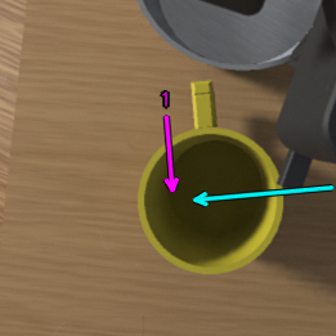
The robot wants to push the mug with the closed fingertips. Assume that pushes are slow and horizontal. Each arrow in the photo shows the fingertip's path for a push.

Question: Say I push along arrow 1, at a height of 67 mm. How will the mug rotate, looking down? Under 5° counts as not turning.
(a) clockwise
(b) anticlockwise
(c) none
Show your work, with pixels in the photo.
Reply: The push goes from (166, 117) to (172, 190).
In the photo, it goes mostly down.
The center of mass is at (212, 182).
The push's line passes left of the center of mass.
Pushing down, left of the center of mass, turns it counterclockwise.
Answer: b
